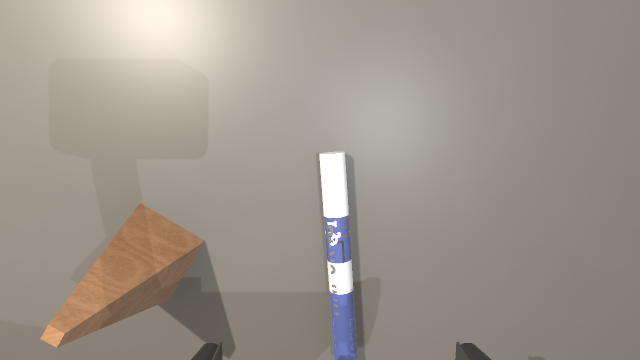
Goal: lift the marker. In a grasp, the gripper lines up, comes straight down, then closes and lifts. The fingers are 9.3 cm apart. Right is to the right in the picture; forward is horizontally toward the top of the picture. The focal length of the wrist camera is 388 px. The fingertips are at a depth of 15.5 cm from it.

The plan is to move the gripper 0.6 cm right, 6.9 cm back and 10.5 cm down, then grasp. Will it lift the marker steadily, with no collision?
Yes
